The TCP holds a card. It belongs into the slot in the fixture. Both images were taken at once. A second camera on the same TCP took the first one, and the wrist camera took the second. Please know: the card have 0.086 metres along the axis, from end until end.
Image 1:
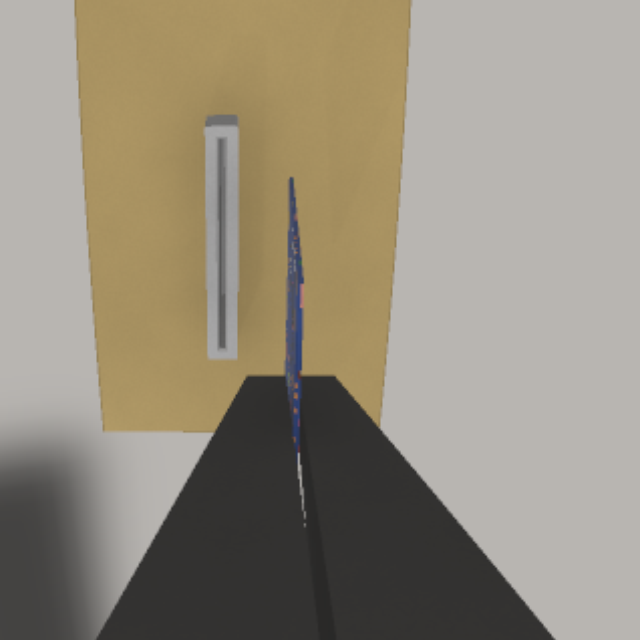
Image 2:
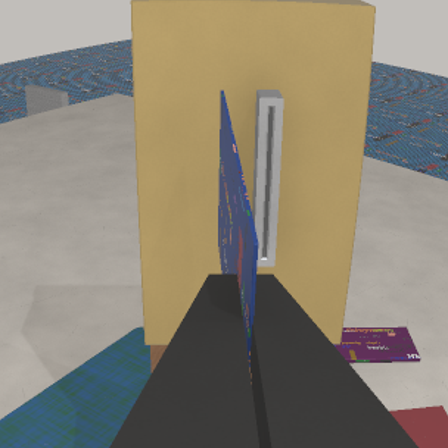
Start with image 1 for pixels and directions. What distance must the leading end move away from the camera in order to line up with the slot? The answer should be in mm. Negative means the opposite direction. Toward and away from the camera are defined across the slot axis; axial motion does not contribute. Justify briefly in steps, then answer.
Image 1: leading end at (288, 288), slot at (222, 248)
Image 2: leading end at (220, 169), slot at (268, 186)
Let g be the gap along the axis, d the offset away from image 1's camera, and s the offset to the right in image 1
s ≈ 15.5 mm
In image 1 it looks 8.8 mm out along the axis: 0.36 g + 0.93 d - 0.09 s = 8.8
In image 2 it looks -9.0 mm out along the axis: 0.38 g - 0.9 d - 0.2 s = -9.0
Solving: g = 5.4 mm, d = 8.9 mm
Final answer: -8.9
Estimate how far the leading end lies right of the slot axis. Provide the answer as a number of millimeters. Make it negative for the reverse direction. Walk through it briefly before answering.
Leading end at (288, 288), slot at (222, 248)
Gap along the axis ≈ 5.6 mm
Pushed straight in, it lands at (287, 279)
Its miss has a component of 63.8 px right
Scale that way ≈ 4.11 px/mm
Offset = 63.8 / 4.11 = 15.5 mm
Final answer: 15.5
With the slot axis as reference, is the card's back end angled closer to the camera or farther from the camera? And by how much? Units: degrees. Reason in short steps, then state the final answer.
If it were straight, the card would be seen about 24° from end-on
It's seen about 17° from end-on
Its back end leans 24 - 17 = 7° closer to the camera, so its leading end points farther from the camera
Final answer: closer, 7°
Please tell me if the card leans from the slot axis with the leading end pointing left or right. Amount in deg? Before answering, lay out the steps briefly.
Leading end at (288, 288)
50 mm back along its center line: (292, 366)
If it were straight, that would be at (302, 392)
The difference has a component of 10.0 px left
At about 5.28 px/mm, that's 10.0 / 5.28 = 1.9 mm
Its back end leans asin(1.9 / 50) = 2° that way, so its leading end points right
Final answer: right, 2°
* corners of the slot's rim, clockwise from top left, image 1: (218, 142), (224, 142), (225, 345), (219, 345)
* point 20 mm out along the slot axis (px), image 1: (221, 280)
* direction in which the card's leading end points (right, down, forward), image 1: [0.04, -0.41, 0.91]
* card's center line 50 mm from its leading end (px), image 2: (234, 256)
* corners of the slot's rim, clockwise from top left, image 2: (268, 109), (273, 109), (266, 256), (262, 256)
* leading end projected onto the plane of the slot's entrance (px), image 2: (220, 163)
